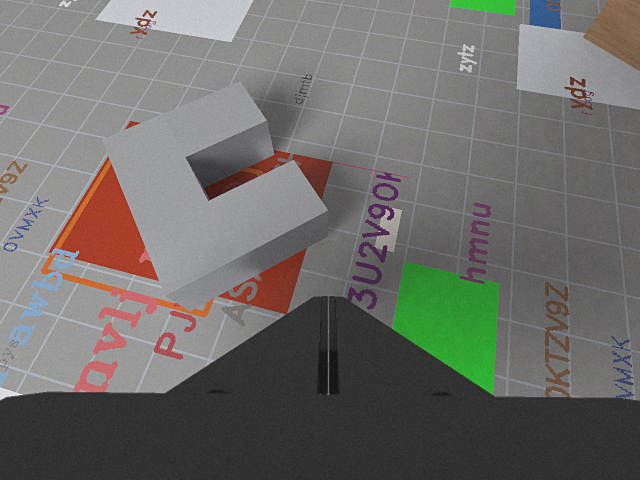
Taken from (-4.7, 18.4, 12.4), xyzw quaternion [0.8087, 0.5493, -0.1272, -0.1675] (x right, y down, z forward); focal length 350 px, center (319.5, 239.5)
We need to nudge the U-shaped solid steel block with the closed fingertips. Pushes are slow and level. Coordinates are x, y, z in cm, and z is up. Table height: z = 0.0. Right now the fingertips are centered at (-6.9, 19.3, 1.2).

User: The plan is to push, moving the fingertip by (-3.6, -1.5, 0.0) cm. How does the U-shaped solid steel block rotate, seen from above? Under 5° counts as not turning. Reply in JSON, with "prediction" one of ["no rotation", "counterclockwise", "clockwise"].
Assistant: {"prediction": "no rotation"}

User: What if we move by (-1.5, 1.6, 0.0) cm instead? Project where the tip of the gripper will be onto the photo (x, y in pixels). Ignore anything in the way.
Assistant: (354, 257)
